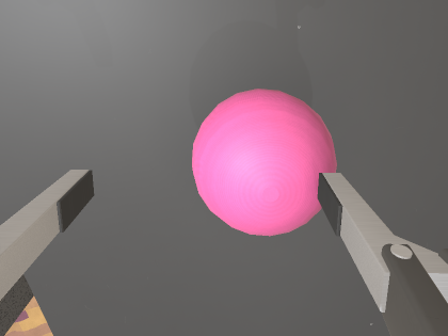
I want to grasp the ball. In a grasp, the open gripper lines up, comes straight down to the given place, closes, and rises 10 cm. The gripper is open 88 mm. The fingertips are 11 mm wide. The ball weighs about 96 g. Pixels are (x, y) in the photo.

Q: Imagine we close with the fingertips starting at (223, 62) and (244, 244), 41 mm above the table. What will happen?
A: It's held firmly, and lifts cleanly.
